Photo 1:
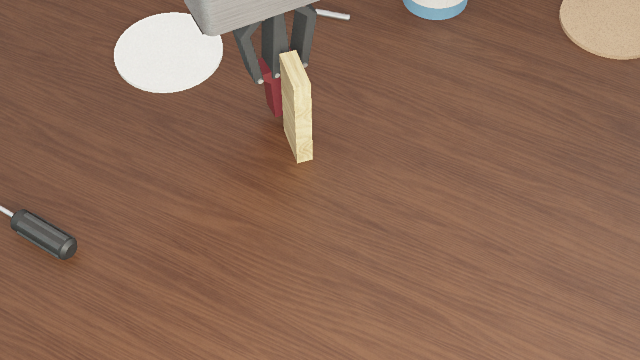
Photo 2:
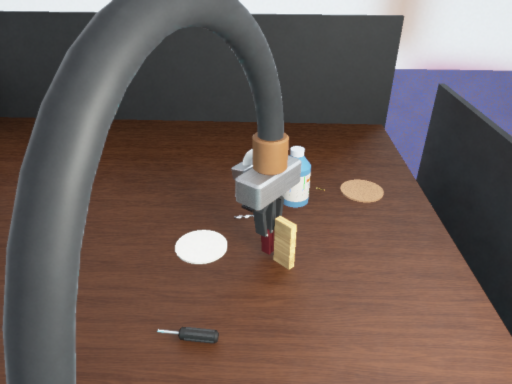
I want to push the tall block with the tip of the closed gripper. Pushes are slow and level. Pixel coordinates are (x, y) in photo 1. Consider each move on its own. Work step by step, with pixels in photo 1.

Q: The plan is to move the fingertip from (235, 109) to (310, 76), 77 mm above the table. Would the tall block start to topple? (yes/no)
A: Center of mass: (296, 108)
The push is 77 mm up, and the edge of the base is 7 mm past the center of mass.
Tipping takes table friction over about 0.1, and most tables have more.
Answer: yes

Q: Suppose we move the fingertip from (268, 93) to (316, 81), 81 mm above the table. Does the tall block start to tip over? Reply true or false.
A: Center of mass: (296, 108)
The push is 81 mm up, and the edge of the base is 8 mm past the center of mass.
Tipping takes table friction over about 0.1, and most tables have more.
Answer: true
